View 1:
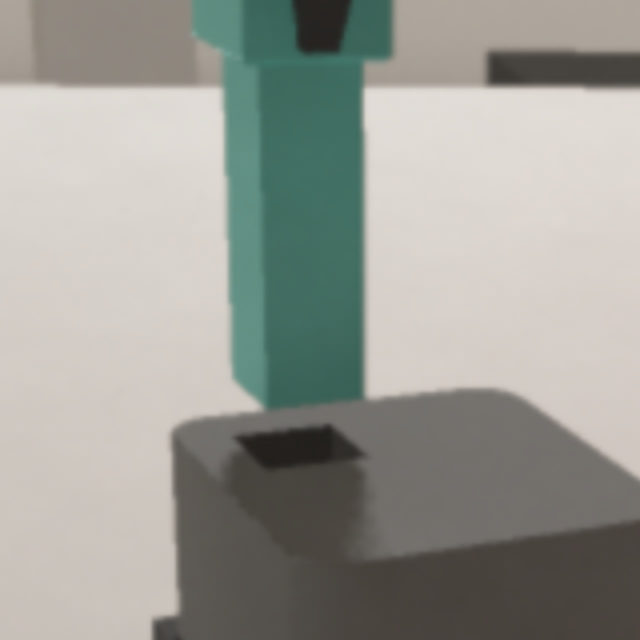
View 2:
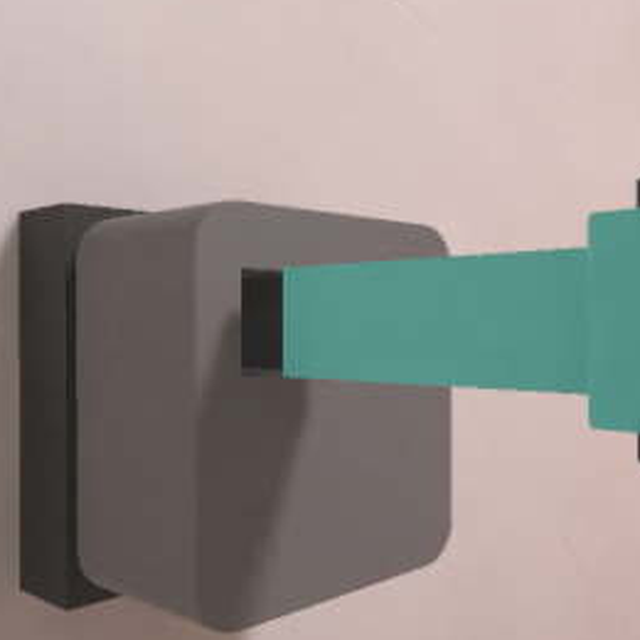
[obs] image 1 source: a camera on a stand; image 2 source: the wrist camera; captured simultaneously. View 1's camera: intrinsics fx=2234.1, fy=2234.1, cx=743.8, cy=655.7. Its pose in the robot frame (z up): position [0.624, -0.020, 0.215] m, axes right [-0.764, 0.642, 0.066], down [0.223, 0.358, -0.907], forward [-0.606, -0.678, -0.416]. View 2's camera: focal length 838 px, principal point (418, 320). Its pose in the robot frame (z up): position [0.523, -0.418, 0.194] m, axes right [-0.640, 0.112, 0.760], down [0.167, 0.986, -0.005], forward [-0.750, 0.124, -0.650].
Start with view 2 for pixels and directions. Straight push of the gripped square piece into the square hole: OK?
Yes. It's lined up and straight, so slide it straight in.
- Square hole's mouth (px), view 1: (299, 446)
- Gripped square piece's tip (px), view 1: (298, 389)
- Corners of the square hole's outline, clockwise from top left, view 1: (230, 435), (330, 424), (370, 457), (266, 470)
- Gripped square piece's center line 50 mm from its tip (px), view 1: (293, 138)
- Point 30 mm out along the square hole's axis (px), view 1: (297, 302)
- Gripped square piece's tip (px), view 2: (323, 322)
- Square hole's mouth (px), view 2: (283, 322)
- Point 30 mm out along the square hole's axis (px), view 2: (389, 321)
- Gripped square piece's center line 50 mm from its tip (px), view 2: (537, 321)
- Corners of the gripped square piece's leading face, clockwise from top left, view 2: (283, 267), (359, 272), (360, 371), (283, 376)
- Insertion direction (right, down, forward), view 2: [-0.76, 0.01, 0.65]
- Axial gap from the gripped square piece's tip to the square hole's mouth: 12.1 mm
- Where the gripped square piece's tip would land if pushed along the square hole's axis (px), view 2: (283, 322)
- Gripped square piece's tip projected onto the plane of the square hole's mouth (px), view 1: (299, 446)
